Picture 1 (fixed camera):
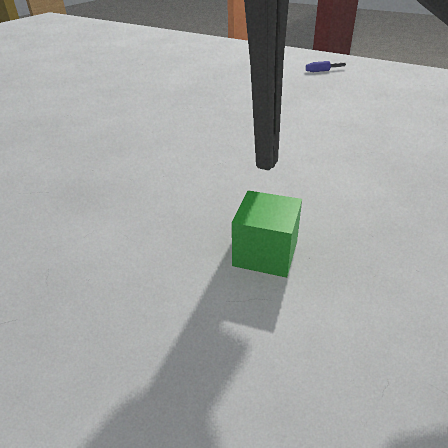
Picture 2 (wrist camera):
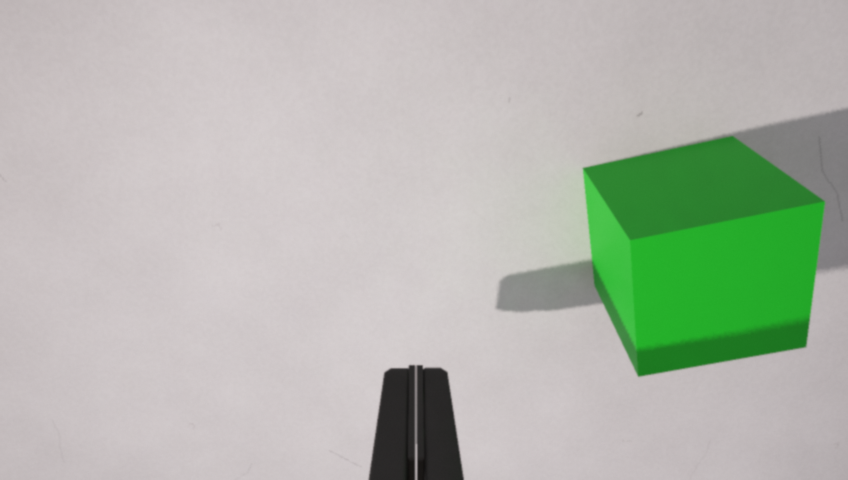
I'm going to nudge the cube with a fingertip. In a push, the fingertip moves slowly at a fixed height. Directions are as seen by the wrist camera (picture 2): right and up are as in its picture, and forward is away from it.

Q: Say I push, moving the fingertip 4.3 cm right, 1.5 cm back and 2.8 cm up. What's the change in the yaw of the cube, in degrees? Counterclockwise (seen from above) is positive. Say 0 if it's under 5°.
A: -34

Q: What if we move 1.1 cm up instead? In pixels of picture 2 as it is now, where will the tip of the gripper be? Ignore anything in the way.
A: (415, 320)
